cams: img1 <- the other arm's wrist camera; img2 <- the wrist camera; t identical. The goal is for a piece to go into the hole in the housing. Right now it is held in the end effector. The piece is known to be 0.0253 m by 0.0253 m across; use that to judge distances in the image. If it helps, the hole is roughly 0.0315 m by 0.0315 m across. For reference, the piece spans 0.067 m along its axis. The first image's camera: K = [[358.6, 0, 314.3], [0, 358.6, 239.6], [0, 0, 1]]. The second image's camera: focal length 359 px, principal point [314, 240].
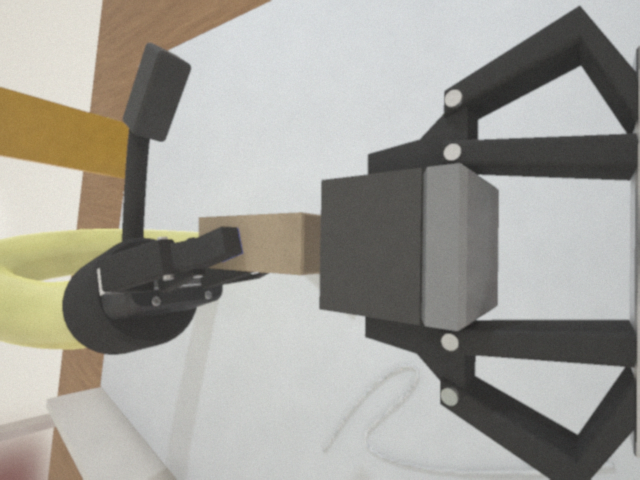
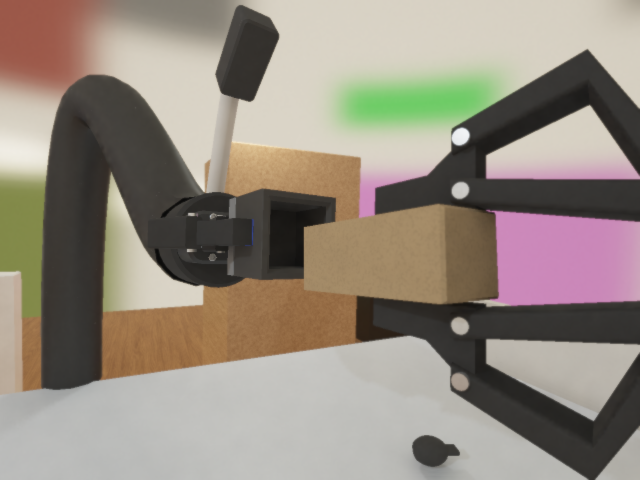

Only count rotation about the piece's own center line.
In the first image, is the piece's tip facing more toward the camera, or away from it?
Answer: Toward
